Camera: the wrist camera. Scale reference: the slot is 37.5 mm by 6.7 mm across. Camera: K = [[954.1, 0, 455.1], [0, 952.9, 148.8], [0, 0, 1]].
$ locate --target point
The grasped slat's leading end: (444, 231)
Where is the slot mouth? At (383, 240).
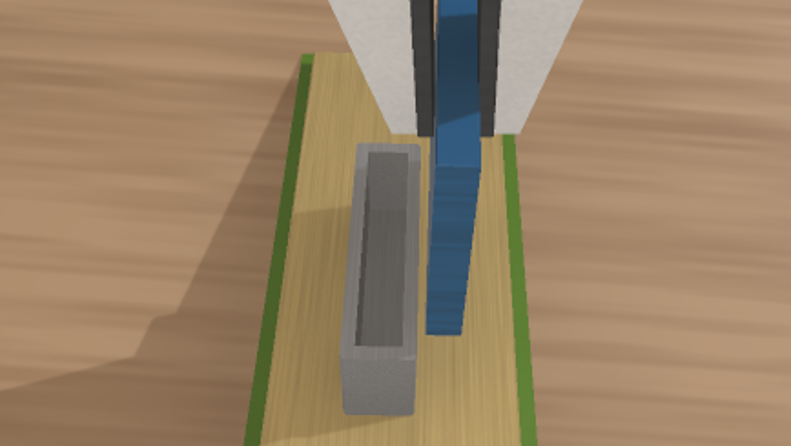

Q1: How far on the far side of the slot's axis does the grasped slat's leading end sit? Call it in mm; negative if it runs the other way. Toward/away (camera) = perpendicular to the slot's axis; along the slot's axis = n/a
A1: -0.1

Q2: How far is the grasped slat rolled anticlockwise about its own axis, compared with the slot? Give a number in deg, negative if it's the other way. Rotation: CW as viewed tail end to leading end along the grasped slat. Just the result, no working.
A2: -1

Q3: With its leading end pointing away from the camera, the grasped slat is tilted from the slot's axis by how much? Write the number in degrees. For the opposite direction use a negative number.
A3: 3
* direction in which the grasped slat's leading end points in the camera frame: [-0.05, 0.64, 0.77]
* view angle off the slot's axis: 38°
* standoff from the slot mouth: 2.9 mm
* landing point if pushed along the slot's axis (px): (443, 243)
